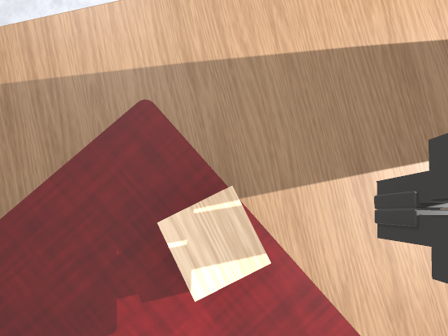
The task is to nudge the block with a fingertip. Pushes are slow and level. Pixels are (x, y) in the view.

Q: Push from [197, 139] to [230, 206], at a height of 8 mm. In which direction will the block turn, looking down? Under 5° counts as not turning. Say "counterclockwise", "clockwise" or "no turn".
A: clockwise
